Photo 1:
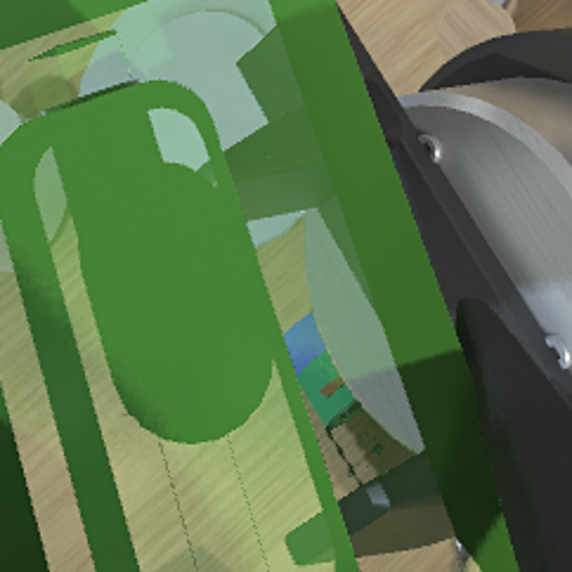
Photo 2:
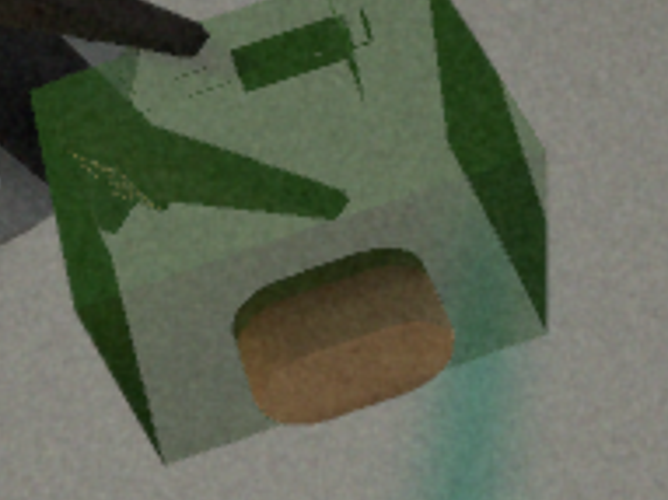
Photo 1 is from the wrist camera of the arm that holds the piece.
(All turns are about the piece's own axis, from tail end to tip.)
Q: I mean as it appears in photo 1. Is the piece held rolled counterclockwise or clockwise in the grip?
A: Counterclockwise

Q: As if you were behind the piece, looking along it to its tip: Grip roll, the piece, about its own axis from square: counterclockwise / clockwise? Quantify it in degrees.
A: Counterclockwise, 18 degrees

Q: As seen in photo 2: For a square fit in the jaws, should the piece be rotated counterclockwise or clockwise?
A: Counterclockwise
